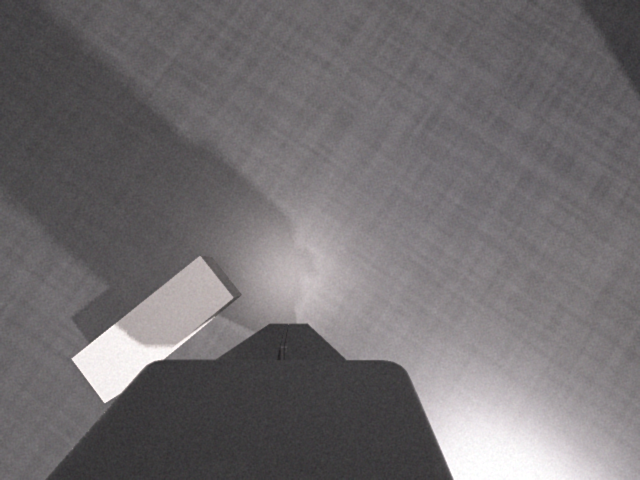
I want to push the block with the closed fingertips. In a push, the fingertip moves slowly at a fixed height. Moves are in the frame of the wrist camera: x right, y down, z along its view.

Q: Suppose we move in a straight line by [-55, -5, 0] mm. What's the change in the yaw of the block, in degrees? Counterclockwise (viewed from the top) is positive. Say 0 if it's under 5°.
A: 17
